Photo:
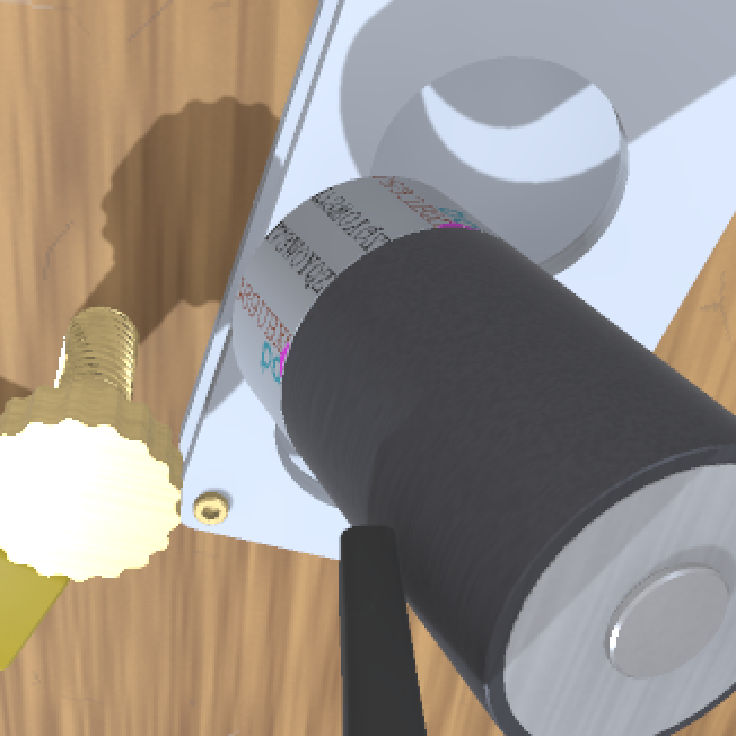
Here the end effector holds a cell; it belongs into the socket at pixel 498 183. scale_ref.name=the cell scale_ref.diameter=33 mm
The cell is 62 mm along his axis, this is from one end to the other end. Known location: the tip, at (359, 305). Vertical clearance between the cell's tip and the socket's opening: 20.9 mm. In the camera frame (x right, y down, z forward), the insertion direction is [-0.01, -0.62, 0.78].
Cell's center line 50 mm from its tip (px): (588, 541)
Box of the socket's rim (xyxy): [369, 57, 628, 293]
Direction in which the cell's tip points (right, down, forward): [-0.35, -0.52, 0.78]
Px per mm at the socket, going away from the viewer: 6.8
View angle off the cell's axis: 36 degrees
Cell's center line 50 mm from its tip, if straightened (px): (397, 599)
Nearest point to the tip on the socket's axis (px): (525, 262)
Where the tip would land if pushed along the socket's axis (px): (348, 223)
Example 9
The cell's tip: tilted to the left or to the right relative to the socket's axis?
Left
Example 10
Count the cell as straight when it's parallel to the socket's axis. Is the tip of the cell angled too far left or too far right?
Too far left
